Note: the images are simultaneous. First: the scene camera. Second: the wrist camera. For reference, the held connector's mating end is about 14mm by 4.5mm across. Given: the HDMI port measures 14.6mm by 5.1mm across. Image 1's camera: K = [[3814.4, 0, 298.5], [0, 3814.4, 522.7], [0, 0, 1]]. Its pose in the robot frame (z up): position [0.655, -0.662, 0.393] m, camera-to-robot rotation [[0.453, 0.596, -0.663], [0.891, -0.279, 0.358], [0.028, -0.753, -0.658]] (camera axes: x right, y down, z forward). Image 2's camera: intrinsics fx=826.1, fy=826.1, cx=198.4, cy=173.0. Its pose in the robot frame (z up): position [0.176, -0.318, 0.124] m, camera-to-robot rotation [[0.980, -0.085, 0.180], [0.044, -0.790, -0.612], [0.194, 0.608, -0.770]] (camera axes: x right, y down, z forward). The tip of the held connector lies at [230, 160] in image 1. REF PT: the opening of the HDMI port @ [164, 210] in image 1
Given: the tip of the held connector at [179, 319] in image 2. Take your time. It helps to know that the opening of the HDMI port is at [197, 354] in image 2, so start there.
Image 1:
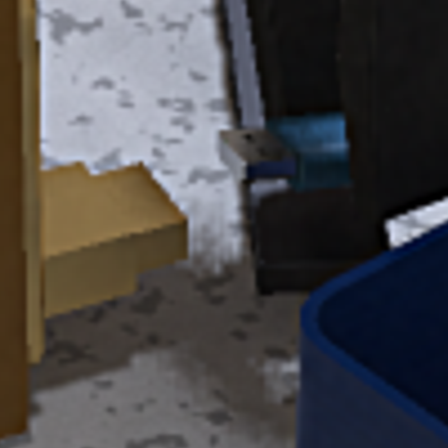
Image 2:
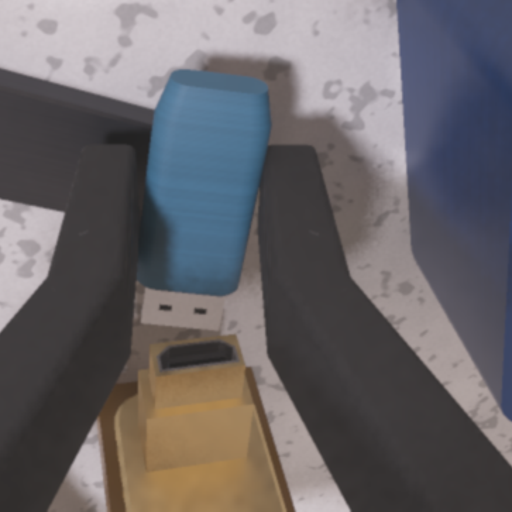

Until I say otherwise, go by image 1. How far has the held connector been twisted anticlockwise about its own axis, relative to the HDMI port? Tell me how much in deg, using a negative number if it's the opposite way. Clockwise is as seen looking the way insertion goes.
-11
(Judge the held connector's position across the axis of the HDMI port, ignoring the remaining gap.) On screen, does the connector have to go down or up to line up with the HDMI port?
Down
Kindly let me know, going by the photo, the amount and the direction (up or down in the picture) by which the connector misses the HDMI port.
Up, 5 mm
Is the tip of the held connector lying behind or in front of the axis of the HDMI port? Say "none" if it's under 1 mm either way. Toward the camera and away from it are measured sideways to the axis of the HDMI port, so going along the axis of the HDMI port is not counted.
Behind
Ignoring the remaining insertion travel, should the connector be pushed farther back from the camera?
No.
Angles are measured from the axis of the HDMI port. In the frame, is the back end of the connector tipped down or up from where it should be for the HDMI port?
down
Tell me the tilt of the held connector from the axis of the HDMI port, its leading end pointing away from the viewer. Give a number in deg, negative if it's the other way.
1
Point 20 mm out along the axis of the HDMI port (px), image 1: [274, 179]
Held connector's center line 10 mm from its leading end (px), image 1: [286, 154]
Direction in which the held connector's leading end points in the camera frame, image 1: [-0.93, 0.13, -0.34]
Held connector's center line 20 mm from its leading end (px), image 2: [195, 228]
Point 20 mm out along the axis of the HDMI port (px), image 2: [201, 281]
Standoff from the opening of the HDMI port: 14 mm
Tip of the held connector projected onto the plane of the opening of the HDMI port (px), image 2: [177, 369]
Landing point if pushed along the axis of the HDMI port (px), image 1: [153, 181]
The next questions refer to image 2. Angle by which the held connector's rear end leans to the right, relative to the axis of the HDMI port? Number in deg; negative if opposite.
5
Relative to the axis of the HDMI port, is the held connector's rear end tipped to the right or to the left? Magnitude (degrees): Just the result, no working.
5° right
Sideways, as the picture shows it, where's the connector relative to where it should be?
Too far left
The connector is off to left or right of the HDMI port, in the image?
Left
